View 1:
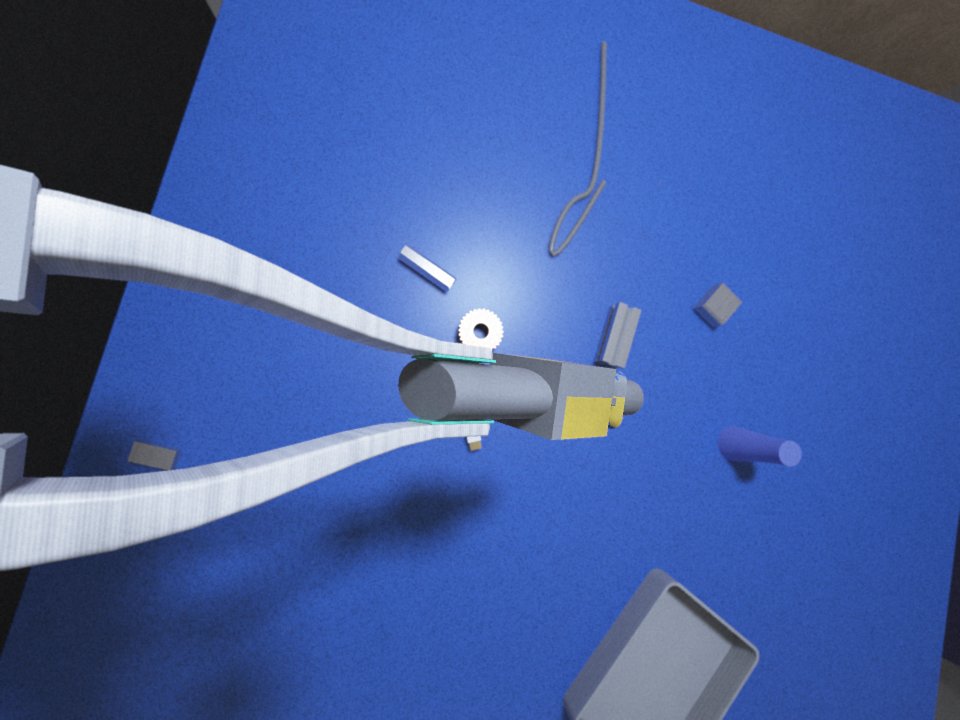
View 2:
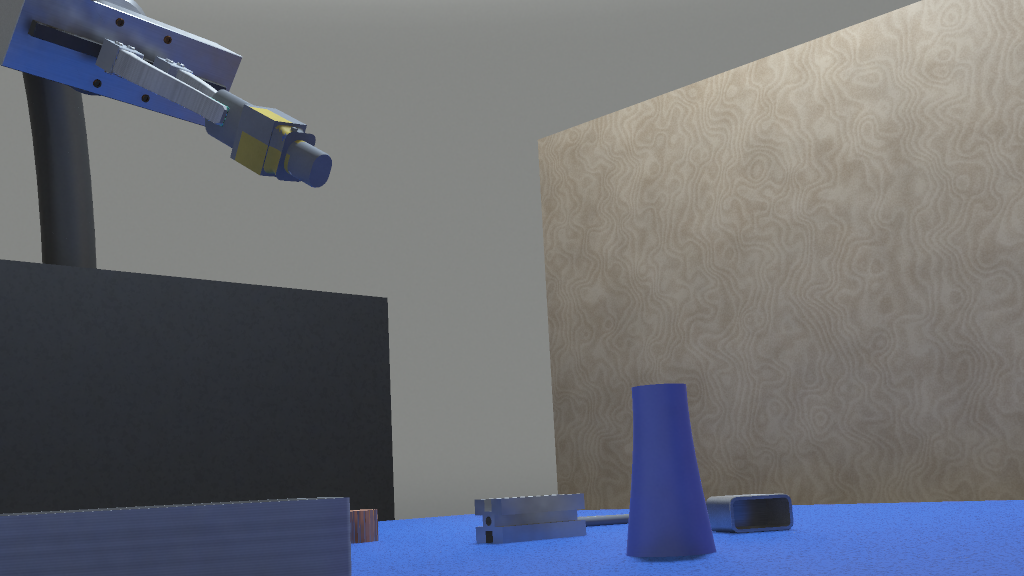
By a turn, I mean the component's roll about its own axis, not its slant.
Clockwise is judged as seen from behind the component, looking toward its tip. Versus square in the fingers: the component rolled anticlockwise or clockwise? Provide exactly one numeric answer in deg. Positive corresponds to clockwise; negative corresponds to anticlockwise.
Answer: 8
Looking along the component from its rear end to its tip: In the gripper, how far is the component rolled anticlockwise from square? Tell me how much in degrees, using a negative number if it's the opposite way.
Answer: -8
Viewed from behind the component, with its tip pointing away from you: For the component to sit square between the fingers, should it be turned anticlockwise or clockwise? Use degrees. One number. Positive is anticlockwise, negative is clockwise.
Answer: 8
